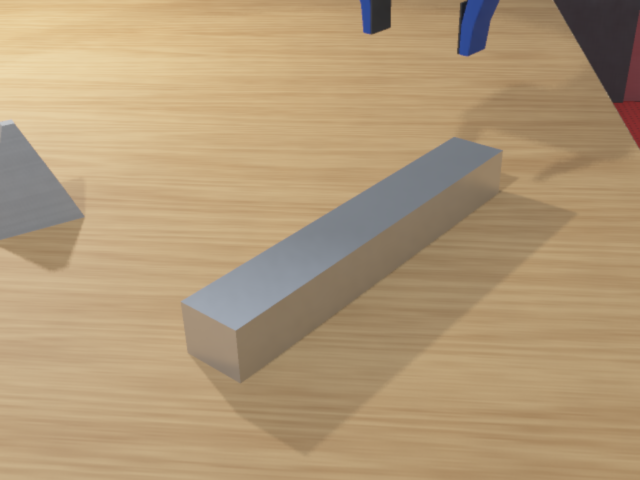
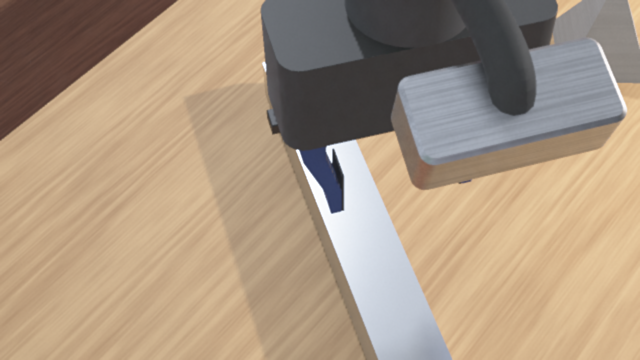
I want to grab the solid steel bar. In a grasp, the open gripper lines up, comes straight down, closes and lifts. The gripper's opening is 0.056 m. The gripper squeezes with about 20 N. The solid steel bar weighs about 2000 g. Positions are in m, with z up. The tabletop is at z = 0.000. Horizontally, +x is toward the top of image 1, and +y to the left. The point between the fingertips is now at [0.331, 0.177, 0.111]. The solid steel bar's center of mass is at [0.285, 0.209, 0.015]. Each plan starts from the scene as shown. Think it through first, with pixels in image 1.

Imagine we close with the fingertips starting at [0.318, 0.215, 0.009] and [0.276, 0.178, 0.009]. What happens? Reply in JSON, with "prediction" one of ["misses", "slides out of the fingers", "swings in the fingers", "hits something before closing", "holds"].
Open fingertips: [354, 218] and [424, 254]
Their height above the table: 0.009 m
Way in: clear.
The fingers overlap it by 0.021 m from their tips.
Width at the pads: 0.038 m
Once gripped, the pads press on it about 10° from head-on.
Weight: about 2000 g
Center of mass: [366, 237], 0.018 m horizontally from the middle of where it's gripped
That's more twist than the pads can resist.
Answer: {"prediction": "swings in the fingers"}

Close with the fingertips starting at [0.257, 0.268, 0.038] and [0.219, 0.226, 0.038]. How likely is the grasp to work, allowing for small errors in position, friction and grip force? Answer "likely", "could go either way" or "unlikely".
Open fingertips: [255, 228] and [337, 266]
Their height above the table: 0.038 m
Way in: clear.
Between the pads: nothing. They close 0.008 m short of it.
Answer: unlikely
